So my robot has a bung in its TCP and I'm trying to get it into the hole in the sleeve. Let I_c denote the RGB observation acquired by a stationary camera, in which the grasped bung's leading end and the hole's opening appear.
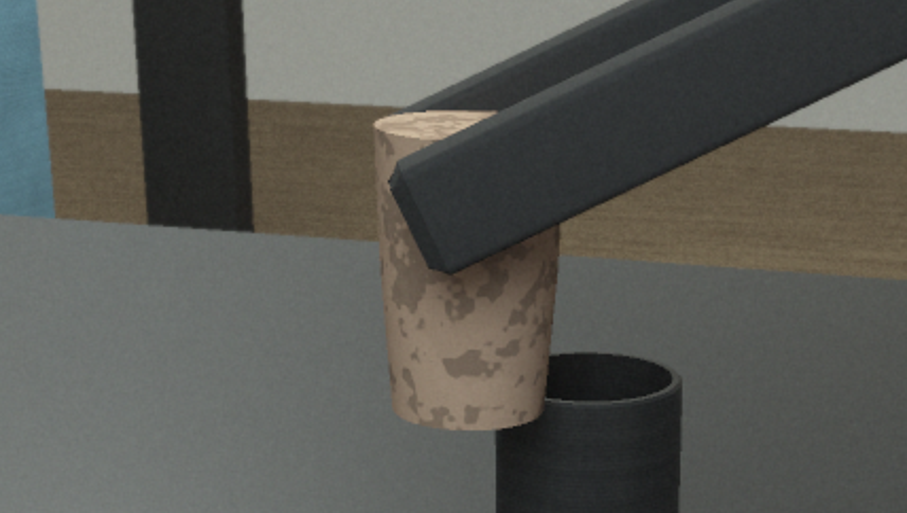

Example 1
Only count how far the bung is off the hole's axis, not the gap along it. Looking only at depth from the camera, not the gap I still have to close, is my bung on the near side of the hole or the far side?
It's on the near side.
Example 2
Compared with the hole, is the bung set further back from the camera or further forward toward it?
Further forward
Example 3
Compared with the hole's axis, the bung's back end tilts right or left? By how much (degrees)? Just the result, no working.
Right, 1 degree
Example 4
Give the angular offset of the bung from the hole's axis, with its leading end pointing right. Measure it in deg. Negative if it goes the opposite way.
-1
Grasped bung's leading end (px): (468, 406)
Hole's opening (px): (588, 376)
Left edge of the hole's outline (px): (505, 376)
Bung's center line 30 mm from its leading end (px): (470, 159)
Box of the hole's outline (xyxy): [505, 353, 672, 401]
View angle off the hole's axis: 73 degrees
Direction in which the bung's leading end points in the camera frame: [-0.02, 0.94, 0.33]
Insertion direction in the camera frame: [0.00, 0.94, 0.33]
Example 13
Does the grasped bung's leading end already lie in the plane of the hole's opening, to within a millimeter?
Yes
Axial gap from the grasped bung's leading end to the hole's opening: 0 mm
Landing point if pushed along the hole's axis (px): (468, 409)
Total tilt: 1 degree
